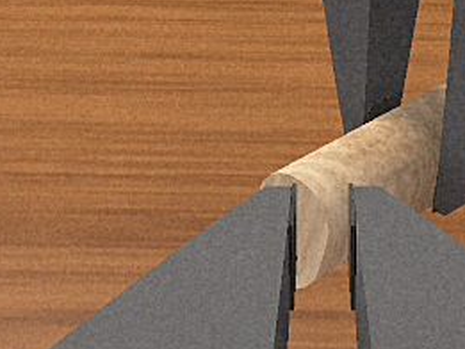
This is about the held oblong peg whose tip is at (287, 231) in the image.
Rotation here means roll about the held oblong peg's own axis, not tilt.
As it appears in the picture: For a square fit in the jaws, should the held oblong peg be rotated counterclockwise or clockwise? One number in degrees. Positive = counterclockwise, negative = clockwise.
12

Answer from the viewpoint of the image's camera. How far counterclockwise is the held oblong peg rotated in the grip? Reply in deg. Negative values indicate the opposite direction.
-12

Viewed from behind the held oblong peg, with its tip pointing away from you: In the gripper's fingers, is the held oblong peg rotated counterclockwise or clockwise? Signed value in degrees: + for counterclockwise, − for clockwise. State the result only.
12

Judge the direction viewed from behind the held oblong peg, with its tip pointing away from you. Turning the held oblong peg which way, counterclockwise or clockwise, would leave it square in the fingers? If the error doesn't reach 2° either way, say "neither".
Clockwise
